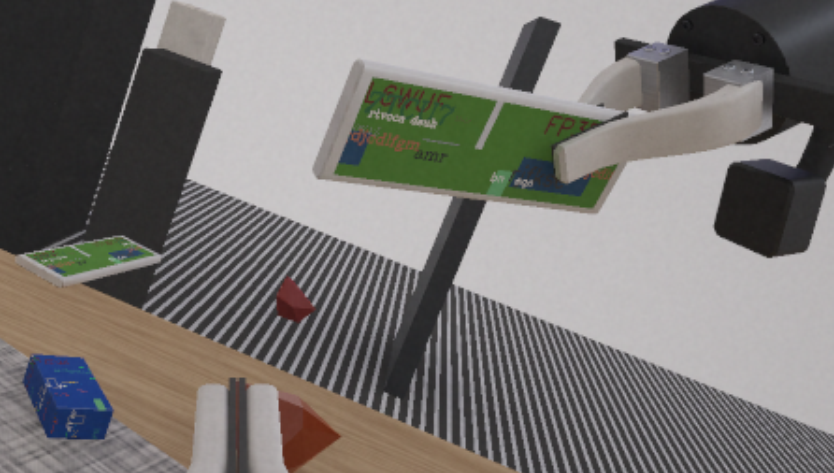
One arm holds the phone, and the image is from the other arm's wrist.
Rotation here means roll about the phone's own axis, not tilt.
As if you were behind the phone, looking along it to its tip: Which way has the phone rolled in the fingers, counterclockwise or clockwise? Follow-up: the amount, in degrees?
counterclockwise, 11.7°
